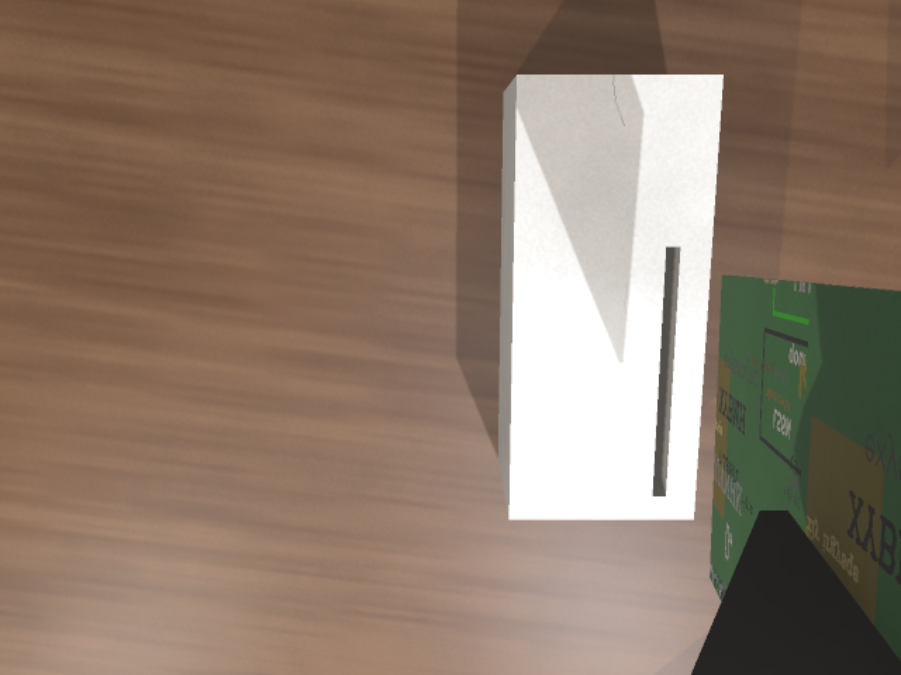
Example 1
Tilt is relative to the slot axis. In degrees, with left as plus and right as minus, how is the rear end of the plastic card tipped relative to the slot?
+8°
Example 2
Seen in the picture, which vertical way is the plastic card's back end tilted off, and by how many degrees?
Up, 6°
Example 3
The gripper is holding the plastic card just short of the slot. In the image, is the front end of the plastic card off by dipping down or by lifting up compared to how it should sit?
down
